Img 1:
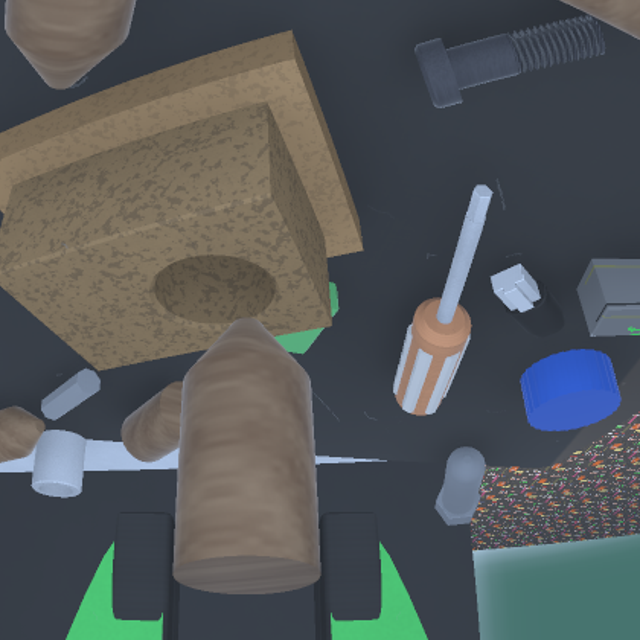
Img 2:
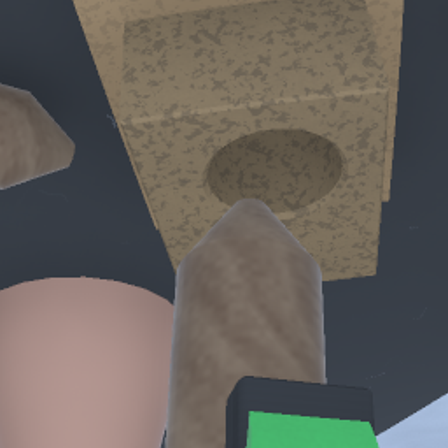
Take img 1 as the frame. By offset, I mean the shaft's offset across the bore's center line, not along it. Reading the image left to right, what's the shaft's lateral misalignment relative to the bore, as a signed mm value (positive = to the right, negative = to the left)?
+7.2 mm

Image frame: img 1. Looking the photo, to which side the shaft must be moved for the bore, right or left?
Left

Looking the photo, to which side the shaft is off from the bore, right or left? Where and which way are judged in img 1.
Right

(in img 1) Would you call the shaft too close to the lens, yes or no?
Yes

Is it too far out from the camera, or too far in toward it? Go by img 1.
Too far in toward the camera, 8.7 mm.

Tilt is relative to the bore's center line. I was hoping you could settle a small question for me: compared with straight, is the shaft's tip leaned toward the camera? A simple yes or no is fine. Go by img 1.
No

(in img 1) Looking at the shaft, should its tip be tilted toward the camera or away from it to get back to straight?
toward

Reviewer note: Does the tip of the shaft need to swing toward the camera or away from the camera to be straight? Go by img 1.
The tip needs to swing 5° toward the camera.
